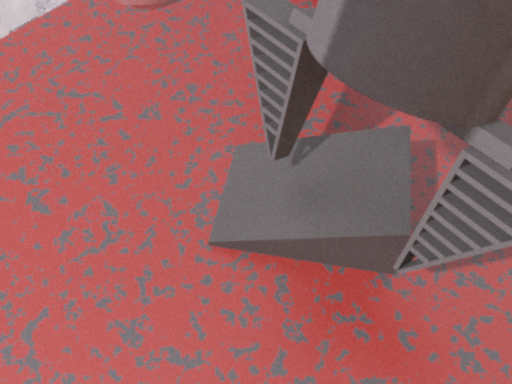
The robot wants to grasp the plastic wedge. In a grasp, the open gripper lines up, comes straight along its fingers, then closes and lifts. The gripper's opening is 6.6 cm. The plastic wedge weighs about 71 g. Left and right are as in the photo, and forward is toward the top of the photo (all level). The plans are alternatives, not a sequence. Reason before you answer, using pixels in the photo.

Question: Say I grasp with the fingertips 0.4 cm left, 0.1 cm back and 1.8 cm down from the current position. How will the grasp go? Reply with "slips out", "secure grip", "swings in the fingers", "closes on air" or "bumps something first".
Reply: Open fingertips: (272, 186) and (381, 287)
Their height above the table: 0.9 cm
Way in: a finger hits the plastic wedge at (283, 173).
Answer: bumps something first

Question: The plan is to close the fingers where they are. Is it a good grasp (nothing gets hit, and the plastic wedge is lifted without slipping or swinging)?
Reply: Open fingertips: (281, 158) and (400, 262)
Their height above the table: 2.6 cm
Way in: clear.
The fingers overlap it by 0.5 cm from their tips.
They only catch its edge, so the first finger pushes it aside.
Answer: No

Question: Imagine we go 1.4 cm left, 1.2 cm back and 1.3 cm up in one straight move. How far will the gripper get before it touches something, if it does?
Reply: Path of the gripper's tip: (335, 206) to (303, 212)
Height above the table: 2.6 cm to 4.0 cm
Nothing is in the way.
Answer: All the way

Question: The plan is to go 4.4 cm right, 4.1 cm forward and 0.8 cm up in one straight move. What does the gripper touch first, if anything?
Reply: Path of the gripper's tip: (335, 206) to (430, 118)
Height above the table: 2.6 cm to 3.4 cm
Nothing is in the way.
Answer: Nothing
